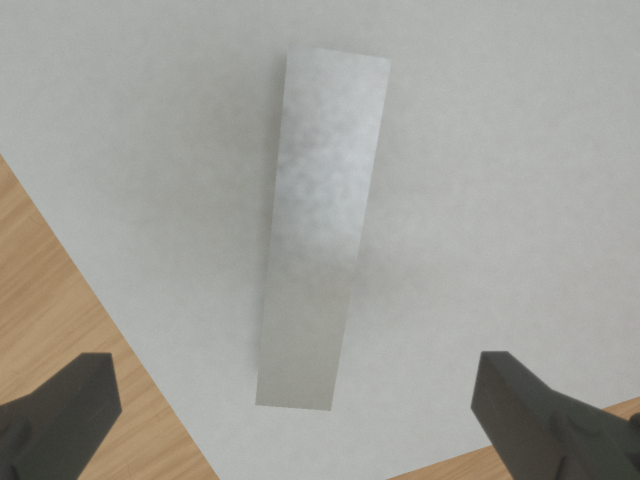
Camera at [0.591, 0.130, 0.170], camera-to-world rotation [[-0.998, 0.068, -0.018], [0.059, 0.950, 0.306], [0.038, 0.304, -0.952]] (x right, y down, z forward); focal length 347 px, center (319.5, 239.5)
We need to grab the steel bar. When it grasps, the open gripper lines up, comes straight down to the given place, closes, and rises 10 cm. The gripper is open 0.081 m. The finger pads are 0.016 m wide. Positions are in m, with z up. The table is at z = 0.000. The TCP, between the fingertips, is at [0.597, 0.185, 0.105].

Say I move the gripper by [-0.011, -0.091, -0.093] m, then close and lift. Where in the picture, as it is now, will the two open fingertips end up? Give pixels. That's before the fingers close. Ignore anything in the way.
[211, 30] and [412, 37]

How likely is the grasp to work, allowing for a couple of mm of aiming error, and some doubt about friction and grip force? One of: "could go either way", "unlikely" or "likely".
unlikely
